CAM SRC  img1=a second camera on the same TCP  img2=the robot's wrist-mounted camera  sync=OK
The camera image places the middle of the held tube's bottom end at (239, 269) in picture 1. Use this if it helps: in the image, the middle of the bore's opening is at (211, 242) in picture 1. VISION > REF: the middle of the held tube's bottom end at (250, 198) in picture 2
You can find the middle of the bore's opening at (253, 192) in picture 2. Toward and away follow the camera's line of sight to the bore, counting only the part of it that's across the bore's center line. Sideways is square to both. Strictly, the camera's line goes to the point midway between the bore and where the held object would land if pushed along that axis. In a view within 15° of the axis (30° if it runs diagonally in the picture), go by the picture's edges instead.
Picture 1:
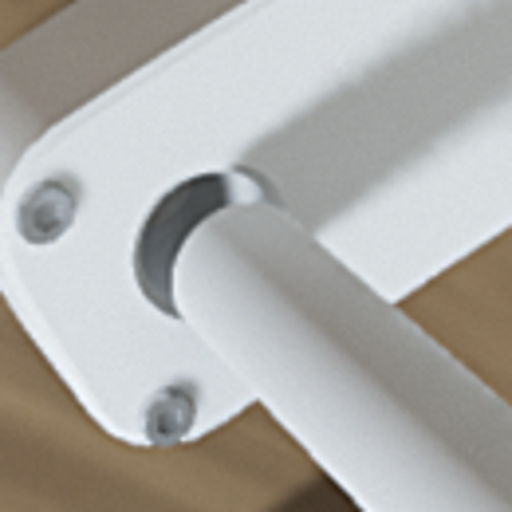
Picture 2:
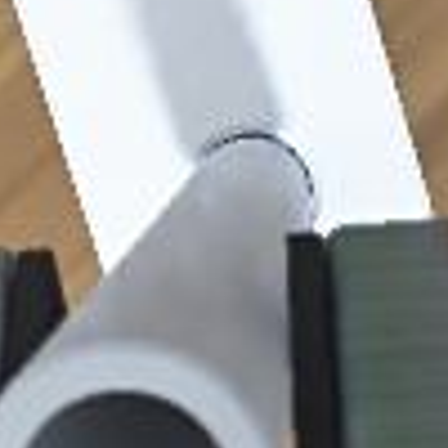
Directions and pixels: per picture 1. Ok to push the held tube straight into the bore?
Yes. It's lined up and straight, so push it straight in.
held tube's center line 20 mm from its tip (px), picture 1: (337, 363)
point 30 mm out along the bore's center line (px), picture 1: (353, 381)
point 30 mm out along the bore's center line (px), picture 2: (240, 224)
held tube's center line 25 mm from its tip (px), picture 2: (239, 224)
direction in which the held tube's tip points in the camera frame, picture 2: [0.01, -0.17, 0.98]
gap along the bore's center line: 6.7 mm
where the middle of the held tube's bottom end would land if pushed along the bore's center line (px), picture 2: (252, 192)
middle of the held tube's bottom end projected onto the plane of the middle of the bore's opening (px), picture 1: (211, 242)
